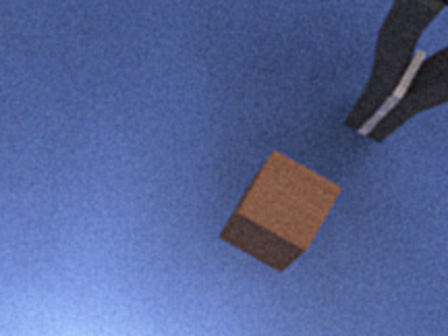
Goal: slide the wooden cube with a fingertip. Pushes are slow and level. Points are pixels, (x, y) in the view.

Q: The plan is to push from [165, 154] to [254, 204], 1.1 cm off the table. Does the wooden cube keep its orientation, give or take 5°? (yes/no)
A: yes
